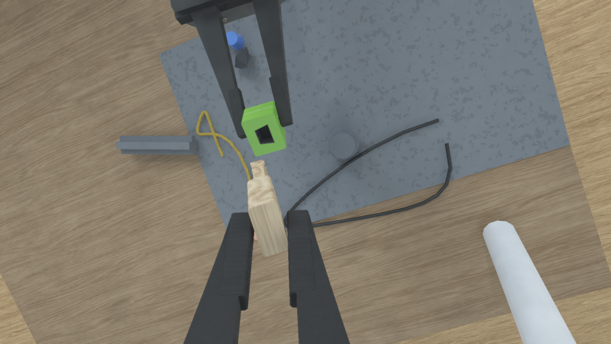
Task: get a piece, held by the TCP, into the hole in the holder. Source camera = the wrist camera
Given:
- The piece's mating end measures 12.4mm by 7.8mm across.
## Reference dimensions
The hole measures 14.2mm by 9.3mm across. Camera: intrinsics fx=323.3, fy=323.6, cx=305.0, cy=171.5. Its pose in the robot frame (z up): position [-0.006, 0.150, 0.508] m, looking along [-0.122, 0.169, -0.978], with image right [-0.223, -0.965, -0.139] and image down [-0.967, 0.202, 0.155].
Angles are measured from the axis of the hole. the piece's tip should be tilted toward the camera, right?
yes
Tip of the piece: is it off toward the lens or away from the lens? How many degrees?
Away from the lens, 18.7°
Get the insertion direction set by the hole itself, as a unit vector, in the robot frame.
[0.46, 0.09, -0.88]
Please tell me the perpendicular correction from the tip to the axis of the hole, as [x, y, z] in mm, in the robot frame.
[-1.4, -0.2, -0.8]
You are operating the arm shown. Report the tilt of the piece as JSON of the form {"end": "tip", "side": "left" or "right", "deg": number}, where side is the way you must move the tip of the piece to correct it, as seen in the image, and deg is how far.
{"end": "tip", "side": "right", "deg": 3.8}
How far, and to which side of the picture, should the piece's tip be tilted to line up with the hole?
3.8° to the right
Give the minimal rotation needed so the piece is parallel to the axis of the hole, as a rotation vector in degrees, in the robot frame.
[-9, -16, -6]
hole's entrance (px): x=264, y=135
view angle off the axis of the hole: 28.2 degrees
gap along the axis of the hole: 48.0 mm
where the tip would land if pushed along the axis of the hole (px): x=263, y=133
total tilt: 19.0 degrees
